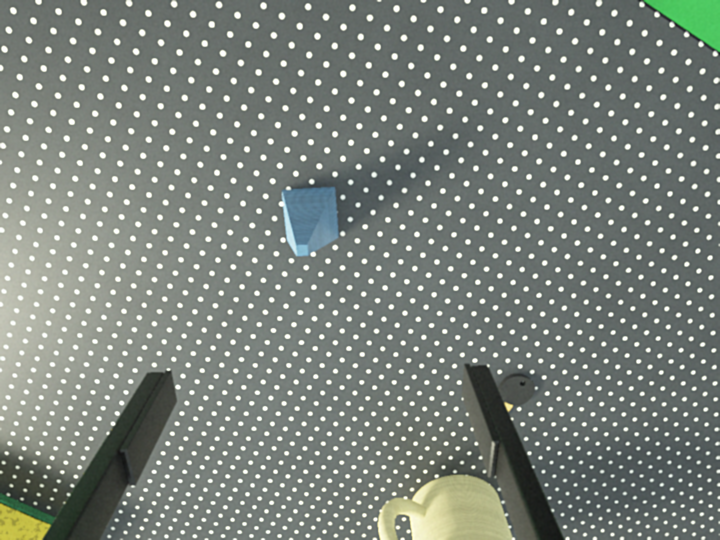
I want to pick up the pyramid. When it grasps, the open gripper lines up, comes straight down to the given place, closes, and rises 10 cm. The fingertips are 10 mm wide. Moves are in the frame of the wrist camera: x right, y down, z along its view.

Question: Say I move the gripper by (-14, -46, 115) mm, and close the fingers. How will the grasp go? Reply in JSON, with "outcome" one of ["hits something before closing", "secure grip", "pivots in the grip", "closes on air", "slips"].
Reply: {"outcome": "secure grip"}

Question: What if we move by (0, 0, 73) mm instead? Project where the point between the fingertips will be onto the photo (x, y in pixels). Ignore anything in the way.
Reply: (333, 343)

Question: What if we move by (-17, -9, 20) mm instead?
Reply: (269, 340)

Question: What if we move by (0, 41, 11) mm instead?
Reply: (322, 515)

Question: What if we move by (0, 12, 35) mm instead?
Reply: (327, 395)
